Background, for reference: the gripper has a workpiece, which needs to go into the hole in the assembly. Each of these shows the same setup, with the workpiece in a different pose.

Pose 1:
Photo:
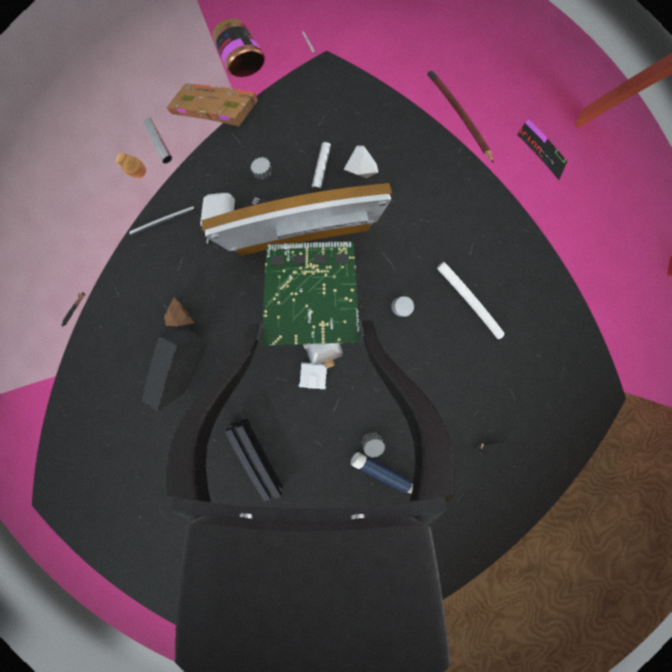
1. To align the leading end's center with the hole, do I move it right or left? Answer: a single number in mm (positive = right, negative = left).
10.7
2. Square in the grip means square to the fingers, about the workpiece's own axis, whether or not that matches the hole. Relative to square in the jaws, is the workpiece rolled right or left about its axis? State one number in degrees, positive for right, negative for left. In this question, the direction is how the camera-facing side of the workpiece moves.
0
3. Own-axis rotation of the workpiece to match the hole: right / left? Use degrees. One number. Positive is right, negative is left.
0
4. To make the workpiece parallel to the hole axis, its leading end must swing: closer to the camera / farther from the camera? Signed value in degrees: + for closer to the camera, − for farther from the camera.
18
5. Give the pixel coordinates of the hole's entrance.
x=323, y=228
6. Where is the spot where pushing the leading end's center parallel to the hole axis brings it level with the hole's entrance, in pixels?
x=307, y=230

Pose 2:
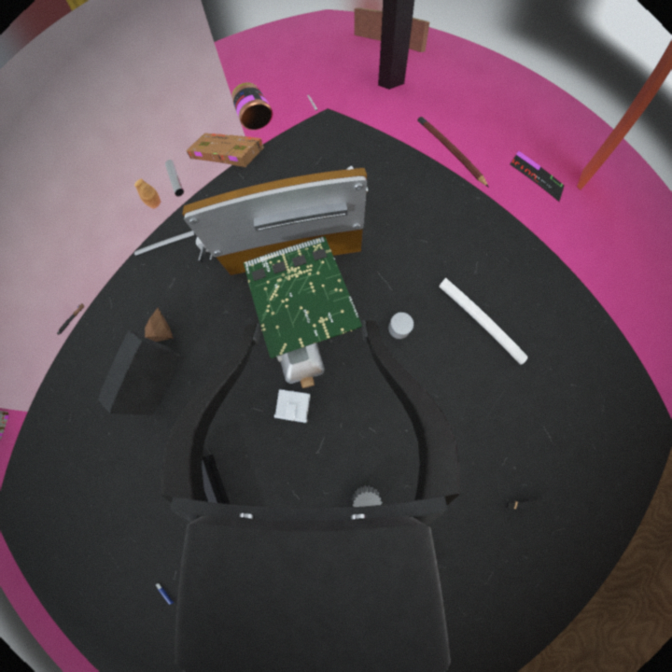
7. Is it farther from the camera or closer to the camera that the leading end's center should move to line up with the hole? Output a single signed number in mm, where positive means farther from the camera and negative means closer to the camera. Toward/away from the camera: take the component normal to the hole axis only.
-13.0
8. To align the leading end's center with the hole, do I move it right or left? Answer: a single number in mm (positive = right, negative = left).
13.2
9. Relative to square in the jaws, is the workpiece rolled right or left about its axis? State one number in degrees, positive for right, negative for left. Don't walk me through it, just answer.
0
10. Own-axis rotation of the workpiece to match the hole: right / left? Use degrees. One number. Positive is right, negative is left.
-3
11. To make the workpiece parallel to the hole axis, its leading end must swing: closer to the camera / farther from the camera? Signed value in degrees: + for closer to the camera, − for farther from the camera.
-1
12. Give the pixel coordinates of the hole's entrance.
x=300, y=219
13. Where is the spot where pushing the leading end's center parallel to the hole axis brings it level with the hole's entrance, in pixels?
x=282, y=233
